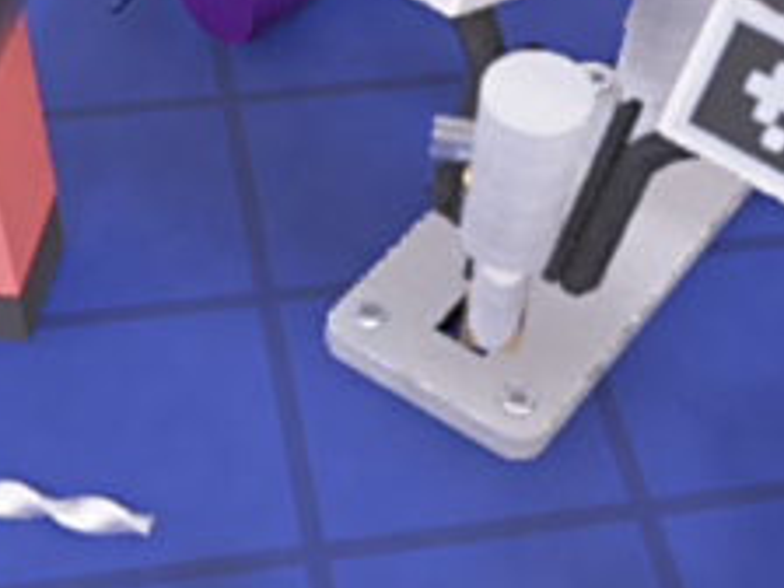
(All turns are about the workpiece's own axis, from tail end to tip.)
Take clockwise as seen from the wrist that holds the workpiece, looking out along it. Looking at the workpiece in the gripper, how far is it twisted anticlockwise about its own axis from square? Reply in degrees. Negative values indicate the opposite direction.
28
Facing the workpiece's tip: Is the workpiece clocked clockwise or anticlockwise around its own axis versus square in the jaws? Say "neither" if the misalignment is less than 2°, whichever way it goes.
Clockwise
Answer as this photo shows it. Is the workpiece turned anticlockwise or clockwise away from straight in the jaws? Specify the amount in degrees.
Anticlockwise, 28°
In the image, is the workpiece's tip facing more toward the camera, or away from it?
Away
